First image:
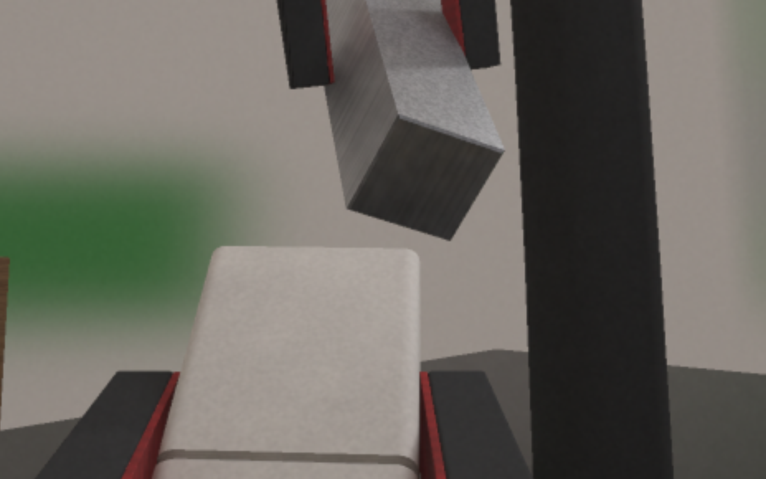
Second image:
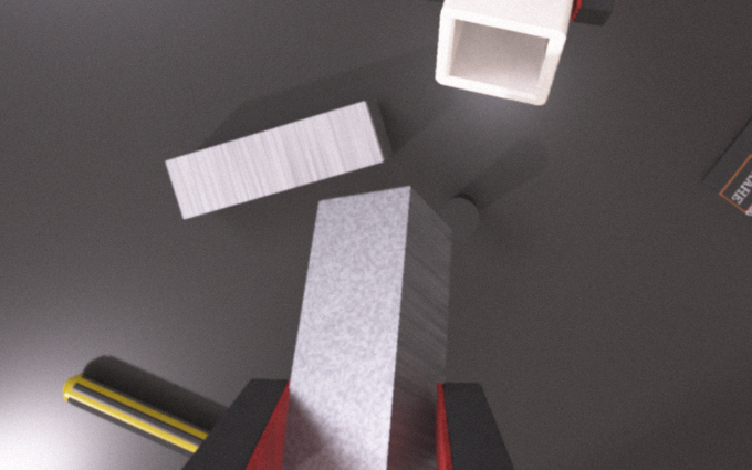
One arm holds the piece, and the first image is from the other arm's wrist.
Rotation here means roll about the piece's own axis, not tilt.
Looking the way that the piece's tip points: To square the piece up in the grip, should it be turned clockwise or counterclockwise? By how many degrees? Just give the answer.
26.3° clockwise
